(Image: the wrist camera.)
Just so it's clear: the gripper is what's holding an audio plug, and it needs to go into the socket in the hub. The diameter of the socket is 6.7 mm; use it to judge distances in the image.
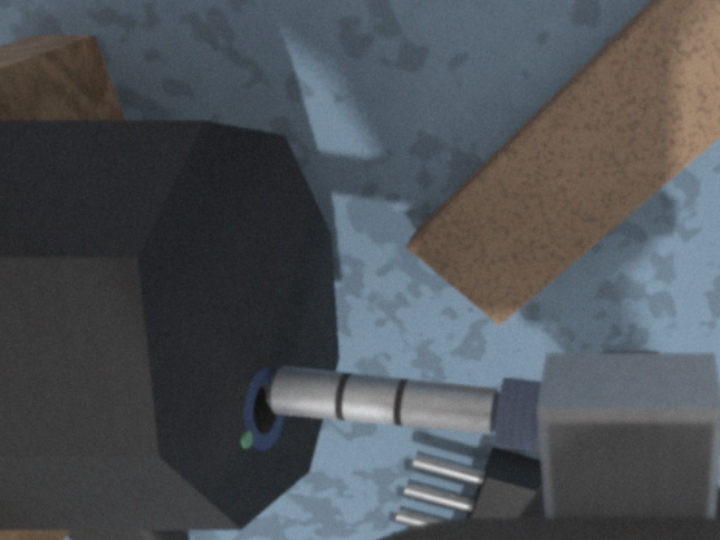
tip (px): [273, 389]
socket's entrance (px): [265, 408]
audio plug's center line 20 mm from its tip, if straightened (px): [423, 389]
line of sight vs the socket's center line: 65°
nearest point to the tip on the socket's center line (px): [268, 408]
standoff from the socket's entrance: 0.000 m
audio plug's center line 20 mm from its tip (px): [425, 404]
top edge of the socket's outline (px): [266, 383]
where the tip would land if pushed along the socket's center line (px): [270, 389]

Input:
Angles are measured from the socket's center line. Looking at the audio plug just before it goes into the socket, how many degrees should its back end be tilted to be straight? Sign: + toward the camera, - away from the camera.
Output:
+5°

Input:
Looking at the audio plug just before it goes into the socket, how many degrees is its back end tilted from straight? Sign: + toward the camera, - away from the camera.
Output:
-5°

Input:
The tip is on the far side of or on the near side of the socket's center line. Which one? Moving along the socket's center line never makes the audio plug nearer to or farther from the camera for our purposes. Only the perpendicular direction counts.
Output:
far side

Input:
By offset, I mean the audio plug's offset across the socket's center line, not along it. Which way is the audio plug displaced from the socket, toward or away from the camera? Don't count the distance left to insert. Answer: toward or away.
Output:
away

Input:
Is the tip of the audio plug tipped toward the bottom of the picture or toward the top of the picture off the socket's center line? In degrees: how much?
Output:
6° up

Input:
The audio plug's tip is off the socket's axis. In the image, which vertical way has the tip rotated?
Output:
Up
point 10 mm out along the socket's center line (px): [341, 408]
